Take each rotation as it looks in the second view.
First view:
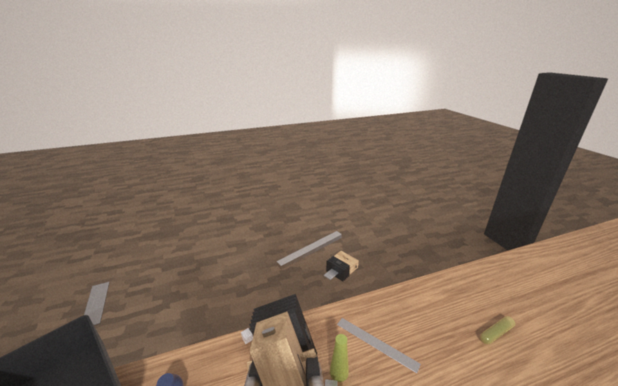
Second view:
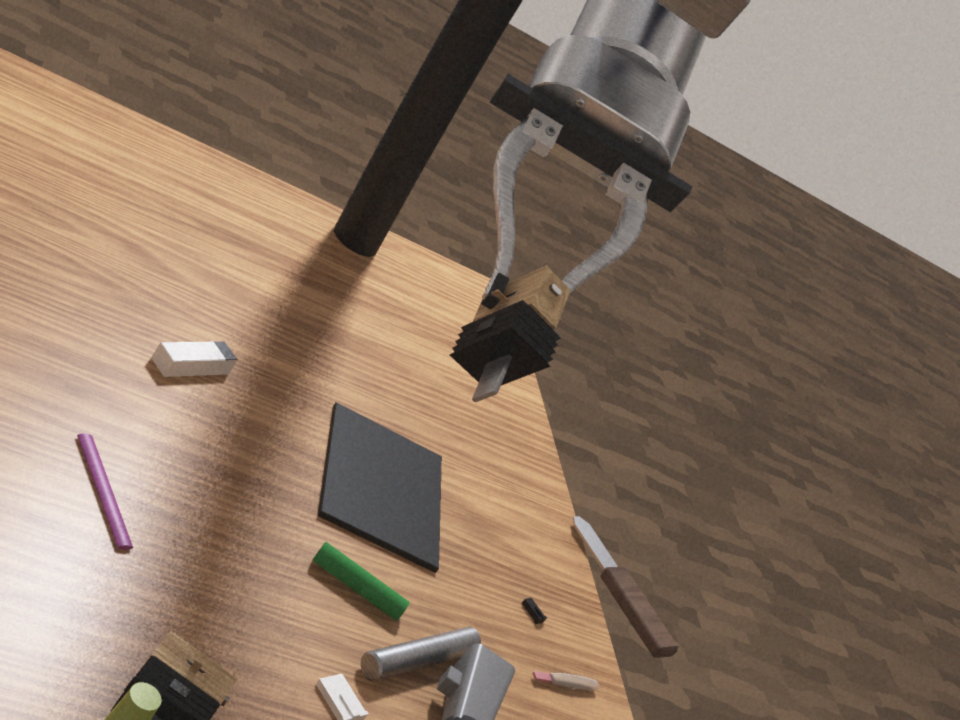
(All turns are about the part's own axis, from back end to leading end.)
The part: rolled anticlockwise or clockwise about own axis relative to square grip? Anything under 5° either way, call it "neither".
clockwise
